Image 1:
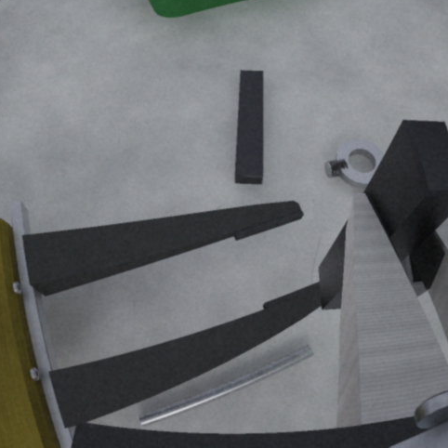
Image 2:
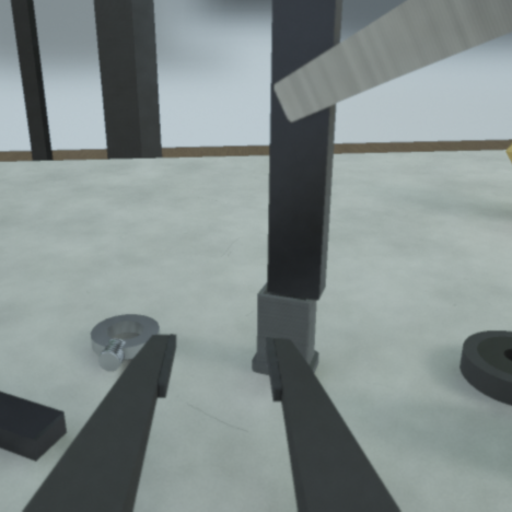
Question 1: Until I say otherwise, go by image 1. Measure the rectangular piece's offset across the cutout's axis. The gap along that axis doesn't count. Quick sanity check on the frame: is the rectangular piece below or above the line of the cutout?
Below
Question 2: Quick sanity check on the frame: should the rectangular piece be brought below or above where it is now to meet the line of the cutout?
Above
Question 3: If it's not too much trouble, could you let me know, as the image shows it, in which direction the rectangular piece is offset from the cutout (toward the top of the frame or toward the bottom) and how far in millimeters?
Toward the bottom of the frame, 15.5 mm
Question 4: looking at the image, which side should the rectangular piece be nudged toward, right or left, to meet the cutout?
right
